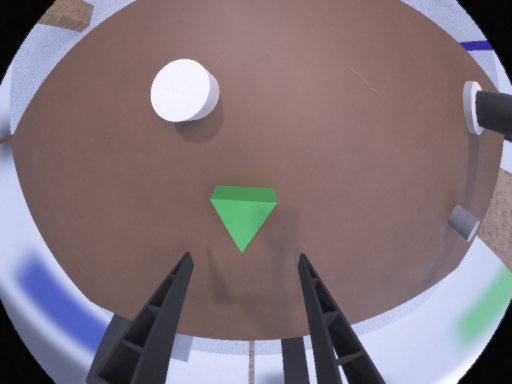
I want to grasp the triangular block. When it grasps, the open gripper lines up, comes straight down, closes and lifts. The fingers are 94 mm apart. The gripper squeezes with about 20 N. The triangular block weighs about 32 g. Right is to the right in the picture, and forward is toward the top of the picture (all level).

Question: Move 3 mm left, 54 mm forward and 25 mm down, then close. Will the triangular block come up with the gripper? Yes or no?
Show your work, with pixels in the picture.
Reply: Open fingertips: (186, 191) and (298, 191)
Their height above the table: 13 mm
Way in: clear.
The fingers overlap it by 14 mm from their tips.
Width at the pads: 50 mm
Once gripped, the pads press on it head-on.
Weight: about 32 g
Center of mass: (243, 212), 16 mm horizontally from the middle of where it's gripped
The pads can hold that.
Answer: Yes
